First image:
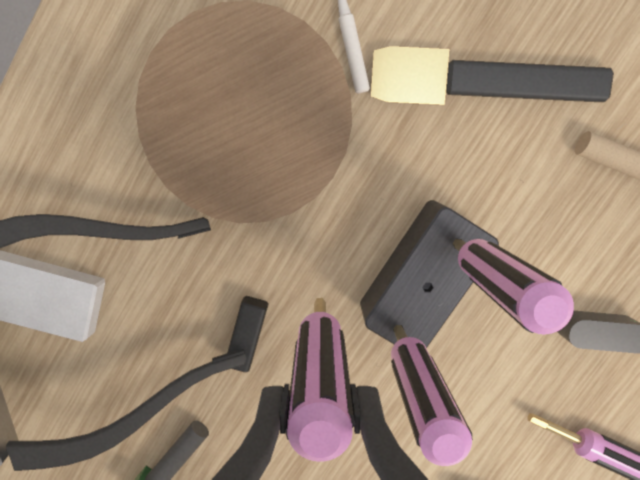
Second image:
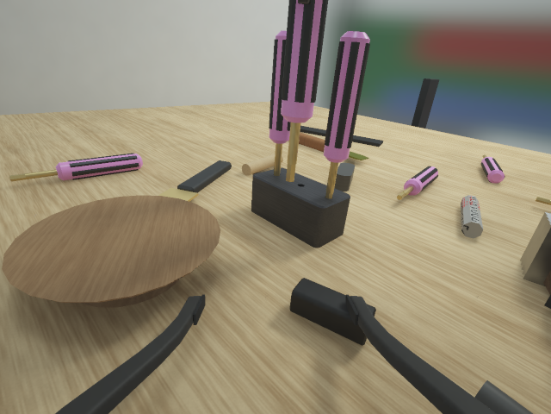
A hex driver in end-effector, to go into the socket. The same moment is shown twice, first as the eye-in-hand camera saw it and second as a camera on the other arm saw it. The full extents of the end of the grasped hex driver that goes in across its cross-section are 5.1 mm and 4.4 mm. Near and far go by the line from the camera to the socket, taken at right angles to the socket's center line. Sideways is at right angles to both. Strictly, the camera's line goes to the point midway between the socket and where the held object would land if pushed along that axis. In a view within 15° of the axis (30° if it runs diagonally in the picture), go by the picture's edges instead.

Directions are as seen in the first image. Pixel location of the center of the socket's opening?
(427, 287)
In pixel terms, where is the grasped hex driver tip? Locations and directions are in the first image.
(320, 302)
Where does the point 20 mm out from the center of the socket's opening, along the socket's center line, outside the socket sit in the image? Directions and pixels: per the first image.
(437, 300)
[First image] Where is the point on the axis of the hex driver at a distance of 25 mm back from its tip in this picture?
(320, 322)
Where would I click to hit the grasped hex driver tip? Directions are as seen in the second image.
(289, 180)
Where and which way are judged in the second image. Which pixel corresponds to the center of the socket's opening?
(300, 185)
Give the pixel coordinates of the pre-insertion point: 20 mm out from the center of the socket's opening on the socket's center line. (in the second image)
(304, 158)
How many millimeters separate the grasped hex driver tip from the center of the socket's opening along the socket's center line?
22.4 mm
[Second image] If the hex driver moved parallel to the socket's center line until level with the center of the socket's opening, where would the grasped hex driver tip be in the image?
(286, 216)
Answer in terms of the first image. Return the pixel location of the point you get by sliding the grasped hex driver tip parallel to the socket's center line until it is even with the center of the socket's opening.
(320, 287)
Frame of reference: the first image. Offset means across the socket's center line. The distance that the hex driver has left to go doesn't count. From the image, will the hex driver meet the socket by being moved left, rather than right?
No
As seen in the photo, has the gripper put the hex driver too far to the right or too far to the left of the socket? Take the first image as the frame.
It has put it too far to the left.
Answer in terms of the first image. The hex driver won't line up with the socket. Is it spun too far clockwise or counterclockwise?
It's spun 8.7° too far counterclockwise.
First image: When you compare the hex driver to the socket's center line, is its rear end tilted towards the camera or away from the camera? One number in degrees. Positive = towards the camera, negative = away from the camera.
0.0
